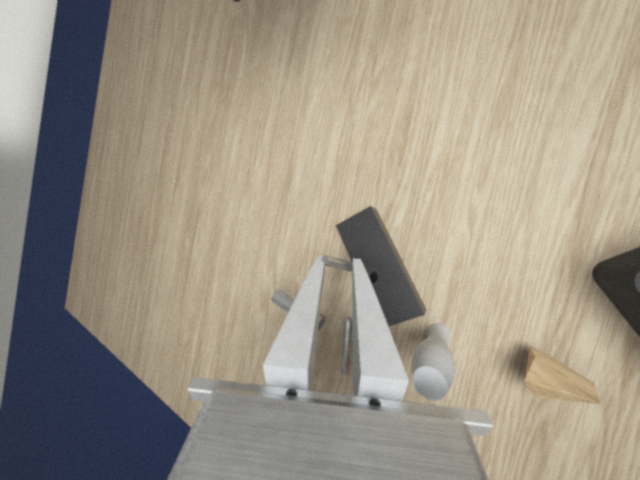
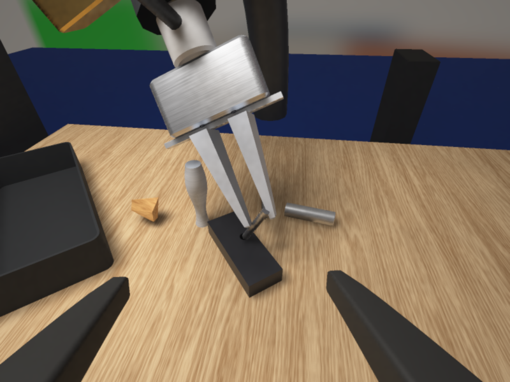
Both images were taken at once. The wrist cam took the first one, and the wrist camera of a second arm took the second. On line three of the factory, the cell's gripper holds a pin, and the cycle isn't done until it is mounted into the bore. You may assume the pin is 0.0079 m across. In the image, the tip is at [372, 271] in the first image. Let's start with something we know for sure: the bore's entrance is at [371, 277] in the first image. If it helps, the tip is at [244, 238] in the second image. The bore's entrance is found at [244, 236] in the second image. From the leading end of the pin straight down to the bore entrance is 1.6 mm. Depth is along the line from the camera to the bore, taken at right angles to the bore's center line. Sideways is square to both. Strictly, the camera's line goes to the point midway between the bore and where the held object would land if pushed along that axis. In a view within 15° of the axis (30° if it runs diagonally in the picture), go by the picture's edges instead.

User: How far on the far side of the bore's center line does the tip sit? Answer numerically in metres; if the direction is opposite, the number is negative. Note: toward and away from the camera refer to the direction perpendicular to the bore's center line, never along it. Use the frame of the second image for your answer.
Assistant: -0.0050
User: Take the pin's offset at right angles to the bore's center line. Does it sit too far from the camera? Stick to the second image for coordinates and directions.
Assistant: No.
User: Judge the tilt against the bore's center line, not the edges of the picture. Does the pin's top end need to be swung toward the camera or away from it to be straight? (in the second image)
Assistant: The top end needs to be swung away from the camera.
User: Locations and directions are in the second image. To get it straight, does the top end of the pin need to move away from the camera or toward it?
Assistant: Away
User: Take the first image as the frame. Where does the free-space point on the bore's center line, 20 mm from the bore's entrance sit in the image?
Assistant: [364, 279]
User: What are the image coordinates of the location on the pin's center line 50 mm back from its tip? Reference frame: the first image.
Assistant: [329, 261]
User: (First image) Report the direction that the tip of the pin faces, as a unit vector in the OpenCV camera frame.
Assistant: [0.78, 0.24, 0.58]
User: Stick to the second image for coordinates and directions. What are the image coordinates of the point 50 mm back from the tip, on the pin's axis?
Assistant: [263, 213]
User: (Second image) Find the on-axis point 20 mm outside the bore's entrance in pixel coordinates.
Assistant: [243, 223]
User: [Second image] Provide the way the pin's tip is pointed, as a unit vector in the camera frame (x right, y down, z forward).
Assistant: [-0.41, 0.60, 0.69]
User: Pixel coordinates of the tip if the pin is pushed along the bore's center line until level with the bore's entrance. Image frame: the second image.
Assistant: [244, 239]
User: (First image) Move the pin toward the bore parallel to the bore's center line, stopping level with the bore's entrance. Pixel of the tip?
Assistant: [372, 271]
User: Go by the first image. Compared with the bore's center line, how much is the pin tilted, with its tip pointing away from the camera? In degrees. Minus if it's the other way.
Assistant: -19
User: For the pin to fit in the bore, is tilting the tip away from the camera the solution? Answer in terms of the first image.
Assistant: Yes
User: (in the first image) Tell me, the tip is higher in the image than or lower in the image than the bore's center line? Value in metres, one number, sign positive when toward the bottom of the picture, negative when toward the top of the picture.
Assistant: -0.0044
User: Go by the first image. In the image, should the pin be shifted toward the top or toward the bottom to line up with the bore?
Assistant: Toward the bottom
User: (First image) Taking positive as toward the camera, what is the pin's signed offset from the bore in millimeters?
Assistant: +2.4 mm
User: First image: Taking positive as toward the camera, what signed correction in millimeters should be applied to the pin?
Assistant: -2.4 mm
